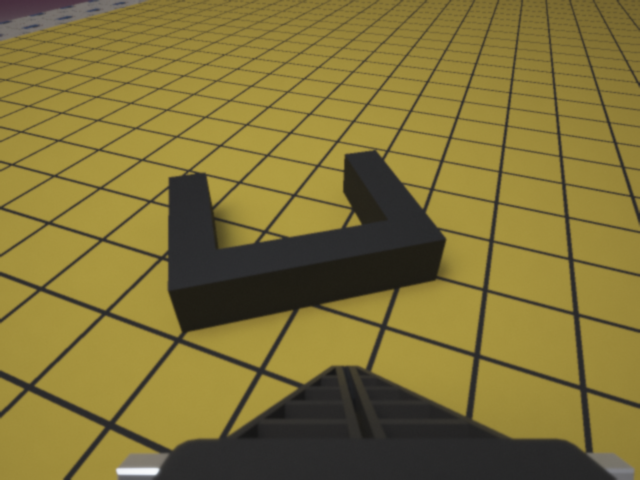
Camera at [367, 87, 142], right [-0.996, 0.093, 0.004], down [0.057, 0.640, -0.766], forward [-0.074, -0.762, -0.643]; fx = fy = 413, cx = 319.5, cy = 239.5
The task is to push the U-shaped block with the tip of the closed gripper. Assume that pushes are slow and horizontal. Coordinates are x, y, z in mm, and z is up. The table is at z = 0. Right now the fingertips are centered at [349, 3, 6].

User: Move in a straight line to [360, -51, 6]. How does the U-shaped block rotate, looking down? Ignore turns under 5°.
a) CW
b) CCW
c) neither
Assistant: c

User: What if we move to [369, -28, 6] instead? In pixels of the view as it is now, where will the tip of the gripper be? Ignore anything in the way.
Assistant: [289, 312]

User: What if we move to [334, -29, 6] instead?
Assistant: [369, 303]

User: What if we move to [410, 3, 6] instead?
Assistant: [177, 385]

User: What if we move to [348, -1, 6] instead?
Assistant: [347, 361]

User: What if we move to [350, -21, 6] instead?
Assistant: [335, 320]
